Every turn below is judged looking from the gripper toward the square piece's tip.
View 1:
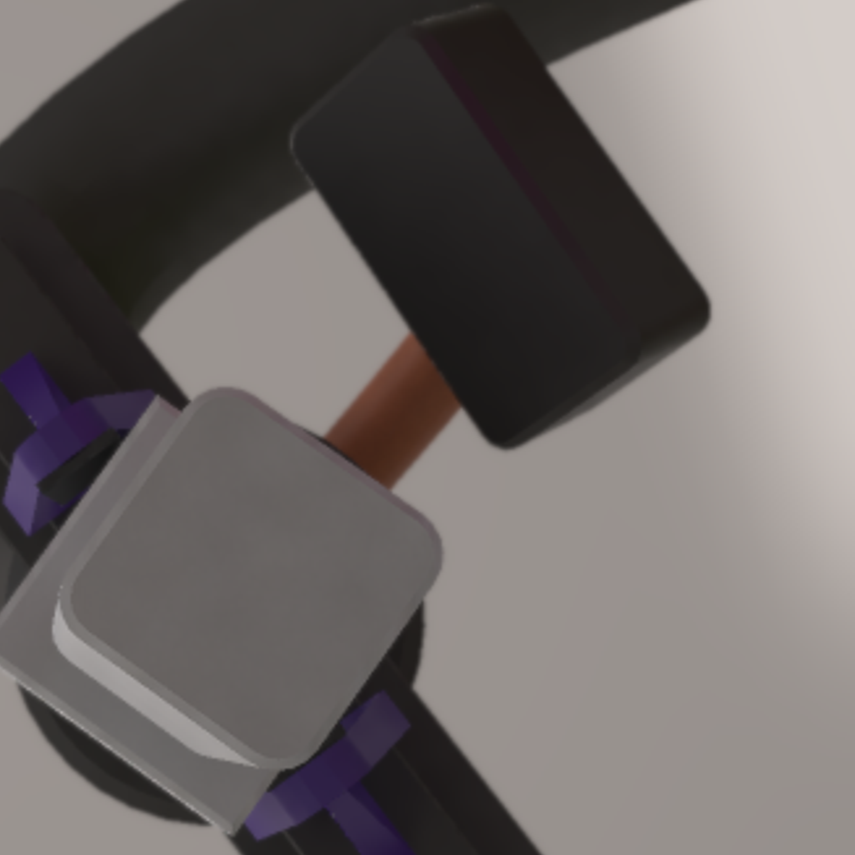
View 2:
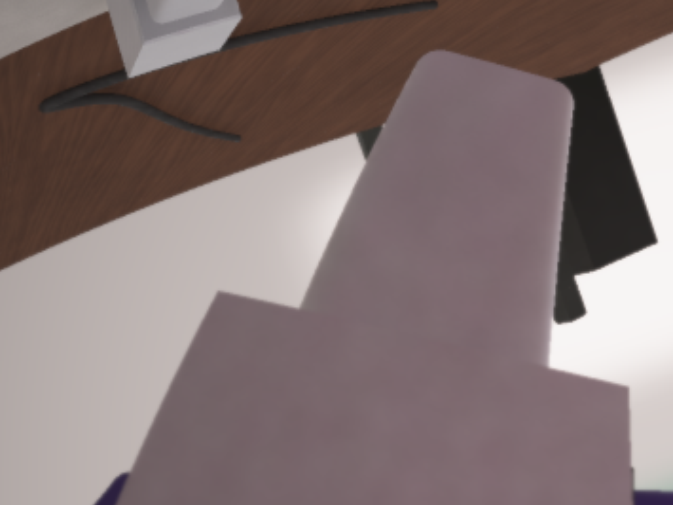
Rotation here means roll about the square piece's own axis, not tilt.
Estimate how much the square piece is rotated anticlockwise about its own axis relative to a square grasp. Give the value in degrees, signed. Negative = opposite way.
-17.4
